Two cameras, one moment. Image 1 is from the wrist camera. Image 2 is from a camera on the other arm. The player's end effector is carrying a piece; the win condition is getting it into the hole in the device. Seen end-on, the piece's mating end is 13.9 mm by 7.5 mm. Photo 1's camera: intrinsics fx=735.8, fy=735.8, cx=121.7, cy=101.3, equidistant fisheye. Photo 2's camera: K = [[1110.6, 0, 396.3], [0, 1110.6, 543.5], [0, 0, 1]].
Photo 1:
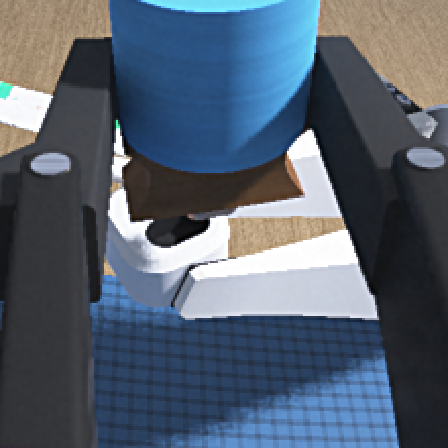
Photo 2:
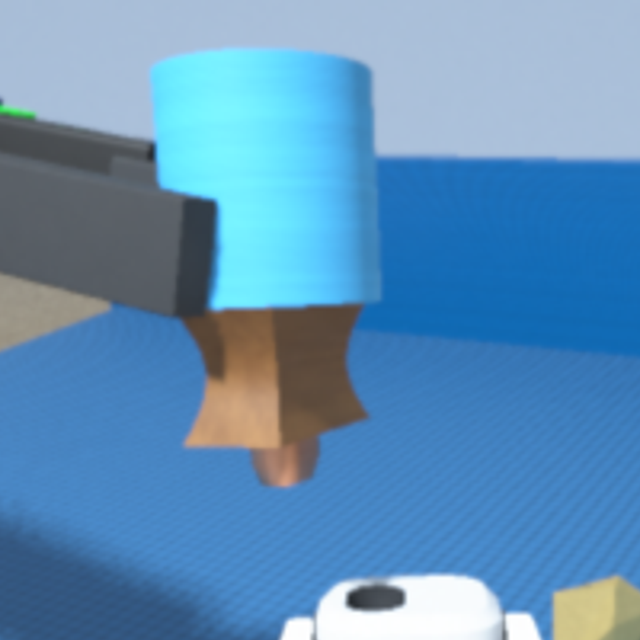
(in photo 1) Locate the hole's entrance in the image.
(177, 226)
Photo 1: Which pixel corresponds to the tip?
(210, 206)
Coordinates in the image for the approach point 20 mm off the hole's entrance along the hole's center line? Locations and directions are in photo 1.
(176, 165)
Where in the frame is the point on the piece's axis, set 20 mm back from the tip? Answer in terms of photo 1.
(212, 134)
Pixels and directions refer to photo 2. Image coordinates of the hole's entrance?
(375, 597)
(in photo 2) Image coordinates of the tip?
(287, 480)
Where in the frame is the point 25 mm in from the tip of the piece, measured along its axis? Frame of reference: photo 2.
(277, 309)
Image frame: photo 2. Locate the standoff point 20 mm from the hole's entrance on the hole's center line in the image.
(371, 468)
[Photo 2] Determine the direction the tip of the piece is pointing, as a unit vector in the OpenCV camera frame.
[0.04, 0.97, 0.22]
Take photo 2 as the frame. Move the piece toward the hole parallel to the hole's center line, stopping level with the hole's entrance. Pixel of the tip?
(293, 601)
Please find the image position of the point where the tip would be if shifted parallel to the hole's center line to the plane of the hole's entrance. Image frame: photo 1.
(209, 263)
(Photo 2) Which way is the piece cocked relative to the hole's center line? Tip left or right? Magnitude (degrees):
Right, 1°
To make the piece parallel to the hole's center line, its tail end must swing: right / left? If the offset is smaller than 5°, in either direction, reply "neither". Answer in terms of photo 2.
neither
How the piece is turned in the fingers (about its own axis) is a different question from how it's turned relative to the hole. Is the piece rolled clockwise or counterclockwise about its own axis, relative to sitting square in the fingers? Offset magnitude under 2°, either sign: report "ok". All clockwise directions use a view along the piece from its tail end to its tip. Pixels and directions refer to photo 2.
Counterclockwise
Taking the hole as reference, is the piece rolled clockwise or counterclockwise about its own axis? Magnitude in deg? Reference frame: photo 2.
Clockwise, 19°
